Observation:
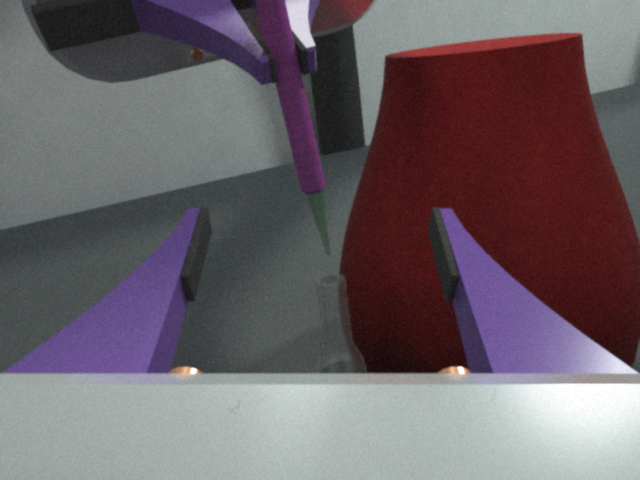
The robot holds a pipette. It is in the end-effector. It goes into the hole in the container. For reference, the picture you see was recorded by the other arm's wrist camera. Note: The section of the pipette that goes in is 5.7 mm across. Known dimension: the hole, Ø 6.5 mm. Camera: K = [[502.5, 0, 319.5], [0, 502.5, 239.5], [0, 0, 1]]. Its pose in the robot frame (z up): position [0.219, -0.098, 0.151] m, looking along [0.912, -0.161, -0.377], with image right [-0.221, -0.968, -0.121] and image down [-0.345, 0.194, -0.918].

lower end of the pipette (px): (328, 255)
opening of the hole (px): (329, 279)
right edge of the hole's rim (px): (339, 278)
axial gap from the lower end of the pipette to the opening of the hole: 10.0 mm
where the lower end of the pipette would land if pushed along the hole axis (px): (332, 281)

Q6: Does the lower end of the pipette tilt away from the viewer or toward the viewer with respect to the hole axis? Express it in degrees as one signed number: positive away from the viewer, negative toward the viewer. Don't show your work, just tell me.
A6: +1

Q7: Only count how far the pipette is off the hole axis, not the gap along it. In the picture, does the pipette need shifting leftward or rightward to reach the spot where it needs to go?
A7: It needs shifting leftward.

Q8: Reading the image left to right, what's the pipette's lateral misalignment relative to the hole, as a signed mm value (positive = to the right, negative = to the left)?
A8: +0.7 mm

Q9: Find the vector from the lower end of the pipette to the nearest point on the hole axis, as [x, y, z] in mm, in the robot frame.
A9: [1.9, 0.3, 0.0]

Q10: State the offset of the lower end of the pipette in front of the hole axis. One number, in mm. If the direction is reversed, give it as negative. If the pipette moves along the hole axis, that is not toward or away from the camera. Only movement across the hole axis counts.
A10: +1.8

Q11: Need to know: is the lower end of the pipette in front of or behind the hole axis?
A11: in front

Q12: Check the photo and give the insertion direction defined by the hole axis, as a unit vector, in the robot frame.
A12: [0.00, 0.00, -1.00]

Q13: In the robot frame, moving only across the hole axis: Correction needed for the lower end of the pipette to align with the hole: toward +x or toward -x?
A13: +x

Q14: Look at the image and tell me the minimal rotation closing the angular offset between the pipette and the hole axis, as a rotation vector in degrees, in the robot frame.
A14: [5, 0, 0]
